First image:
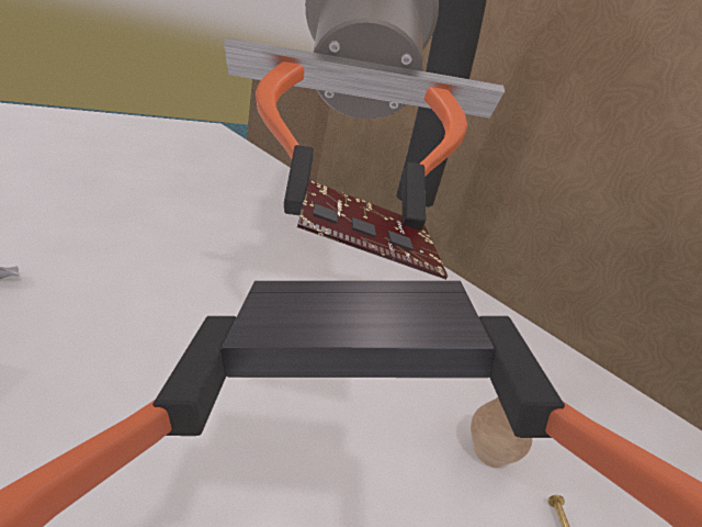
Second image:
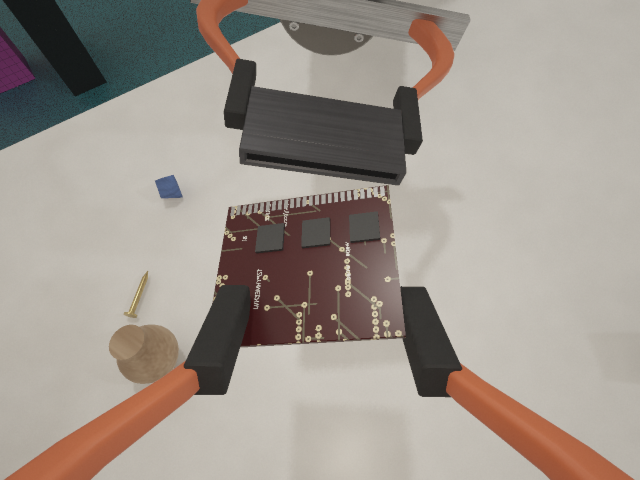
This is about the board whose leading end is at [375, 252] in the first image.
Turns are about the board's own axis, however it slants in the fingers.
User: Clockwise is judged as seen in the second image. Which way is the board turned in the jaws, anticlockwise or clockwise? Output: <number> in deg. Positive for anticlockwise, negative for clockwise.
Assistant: 13

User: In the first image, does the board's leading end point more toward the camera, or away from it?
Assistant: toward
